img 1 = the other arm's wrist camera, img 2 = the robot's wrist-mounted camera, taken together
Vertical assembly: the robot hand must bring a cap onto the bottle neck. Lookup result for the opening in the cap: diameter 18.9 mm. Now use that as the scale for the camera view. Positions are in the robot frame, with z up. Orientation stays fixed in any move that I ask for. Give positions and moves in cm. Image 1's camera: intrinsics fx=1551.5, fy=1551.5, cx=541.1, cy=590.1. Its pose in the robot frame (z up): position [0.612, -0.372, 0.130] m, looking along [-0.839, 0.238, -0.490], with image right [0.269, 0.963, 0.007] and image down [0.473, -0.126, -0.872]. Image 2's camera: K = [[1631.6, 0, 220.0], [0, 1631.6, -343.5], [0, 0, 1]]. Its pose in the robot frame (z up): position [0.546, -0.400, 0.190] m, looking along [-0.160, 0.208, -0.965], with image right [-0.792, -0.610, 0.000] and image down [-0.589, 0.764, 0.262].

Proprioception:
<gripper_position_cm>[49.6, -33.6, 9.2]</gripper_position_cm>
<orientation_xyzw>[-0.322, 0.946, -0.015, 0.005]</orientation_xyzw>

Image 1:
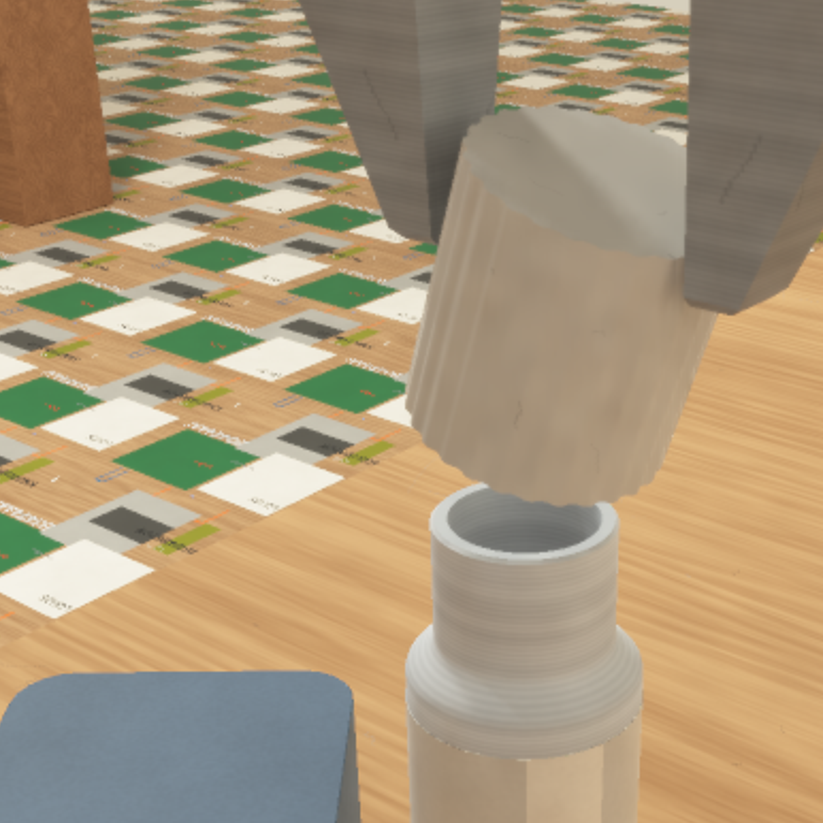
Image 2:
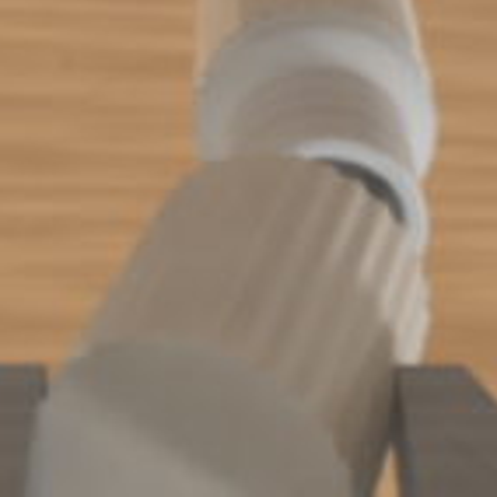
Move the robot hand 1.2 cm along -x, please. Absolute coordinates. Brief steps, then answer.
Now at [49.6, -33.6, 9.2]
Move by [-1.2, 0.0, 0.0]
x: 49.6 - 1.2 = 48.4
y: -33.6 + 0.0 = -33.6
z: 9.2 + 0.0 = 9.2
Final answer: [48.4, -33.6, 9.2]
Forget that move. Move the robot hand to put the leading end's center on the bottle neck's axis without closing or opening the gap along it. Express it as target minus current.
[-0.5, 0.0, 0.0]
